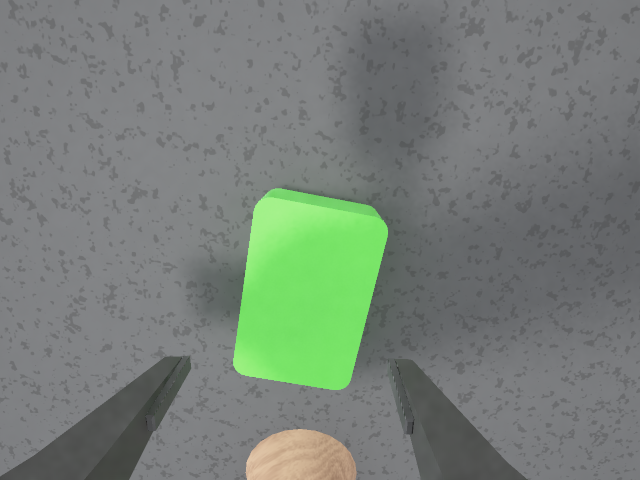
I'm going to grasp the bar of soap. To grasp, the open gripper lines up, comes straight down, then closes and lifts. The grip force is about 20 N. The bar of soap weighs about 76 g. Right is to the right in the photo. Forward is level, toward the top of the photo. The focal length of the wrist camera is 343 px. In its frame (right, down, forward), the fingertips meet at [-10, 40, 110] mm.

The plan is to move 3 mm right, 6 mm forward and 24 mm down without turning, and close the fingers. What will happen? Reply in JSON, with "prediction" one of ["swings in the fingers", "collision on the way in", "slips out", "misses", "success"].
{"prediction": "misses"}

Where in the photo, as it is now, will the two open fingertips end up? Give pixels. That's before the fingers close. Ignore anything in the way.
[221, 310] and [385, 312]
